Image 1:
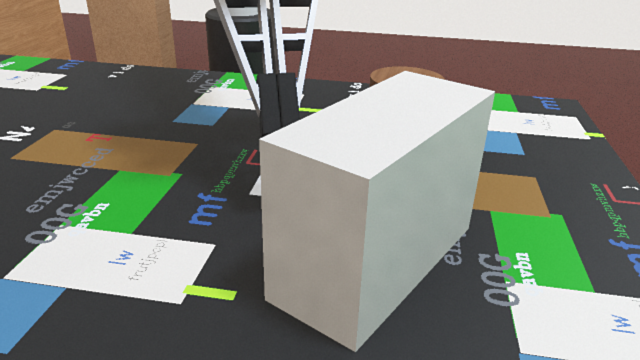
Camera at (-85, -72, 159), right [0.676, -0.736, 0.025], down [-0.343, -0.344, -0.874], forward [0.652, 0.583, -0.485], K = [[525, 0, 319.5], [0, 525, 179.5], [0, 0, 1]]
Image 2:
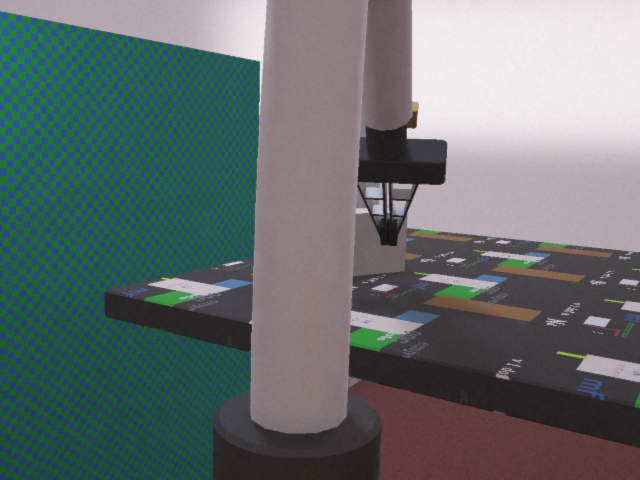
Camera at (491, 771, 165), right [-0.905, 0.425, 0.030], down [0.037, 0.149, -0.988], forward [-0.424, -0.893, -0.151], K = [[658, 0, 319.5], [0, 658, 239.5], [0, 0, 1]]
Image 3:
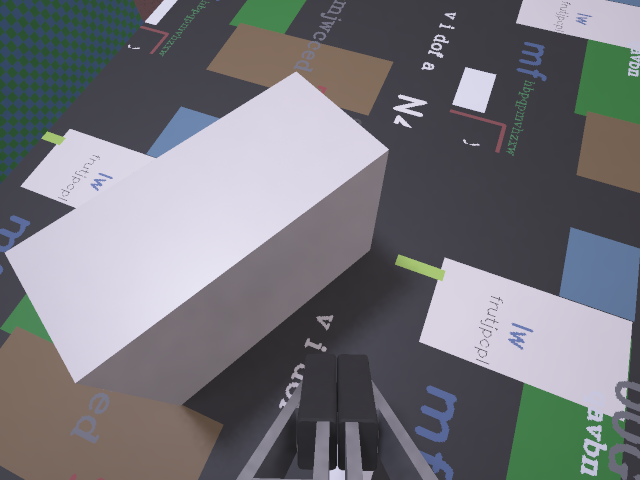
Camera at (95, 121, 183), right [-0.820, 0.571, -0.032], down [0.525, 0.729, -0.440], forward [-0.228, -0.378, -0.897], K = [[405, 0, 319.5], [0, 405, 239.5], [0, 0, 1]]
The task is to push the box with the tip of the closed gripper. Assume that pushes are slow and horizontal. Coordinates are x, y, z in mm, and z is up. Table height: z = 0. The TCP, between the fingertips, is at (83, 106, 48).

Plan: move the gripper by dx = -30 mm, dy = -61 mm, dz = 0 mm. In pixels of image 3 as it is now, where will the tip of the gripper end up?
(307, 197)

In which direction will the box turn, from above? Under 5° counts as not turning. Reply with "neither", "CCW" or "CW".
CCW
